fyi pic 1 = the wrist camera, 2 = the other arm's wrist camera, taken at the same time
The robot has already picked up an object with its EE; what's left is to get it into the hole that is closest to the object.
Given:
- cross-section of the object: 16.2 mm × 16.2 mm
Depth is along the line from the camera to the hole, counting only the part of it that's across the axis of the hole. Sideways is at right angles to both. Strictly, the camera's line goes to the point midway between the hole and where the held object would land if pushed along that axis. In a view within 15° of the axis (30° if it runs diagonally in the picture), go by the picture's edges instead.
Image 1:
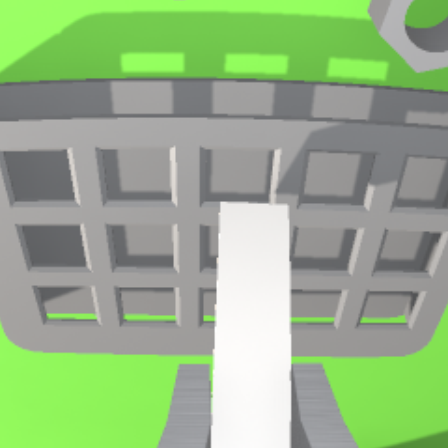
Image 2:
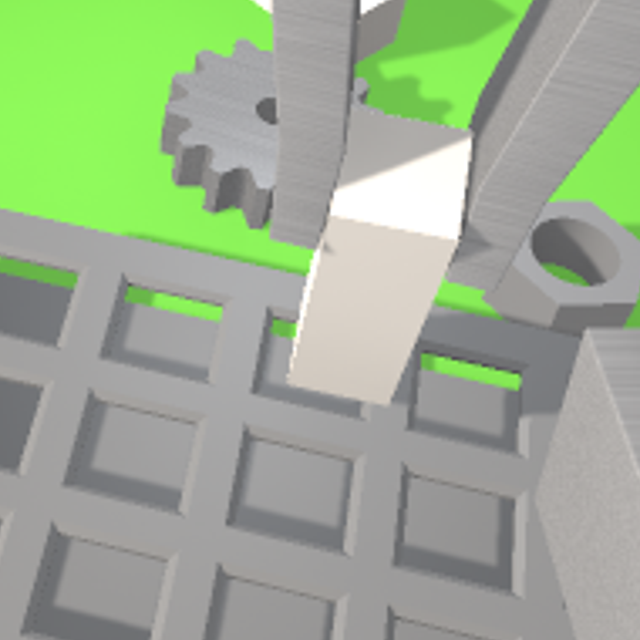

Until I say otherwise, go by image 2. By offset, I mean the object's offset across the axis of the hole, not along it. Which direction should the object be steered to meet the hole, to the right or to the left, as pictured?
It should be steered to the left.
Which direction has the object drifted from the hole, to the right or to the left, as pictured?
It has drifted to the right.
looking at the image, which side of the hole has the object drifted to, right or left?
right
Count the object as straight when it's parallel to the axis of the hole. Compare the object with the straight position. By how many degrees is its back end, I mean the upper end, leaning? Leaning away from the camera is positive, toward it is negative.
-16°
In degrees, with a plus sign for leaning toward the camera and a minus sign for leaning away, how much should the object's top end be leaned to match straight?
-16°
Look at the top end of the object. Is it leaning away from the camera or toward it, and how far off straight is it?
Toward the camera, 16 degrees
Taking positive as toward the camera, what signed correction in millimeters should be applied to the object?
-4.4 mm
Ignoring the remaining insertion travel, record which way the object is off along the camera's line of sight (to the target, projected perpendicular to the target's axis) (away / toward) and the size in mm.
Toward, 4.4 mm
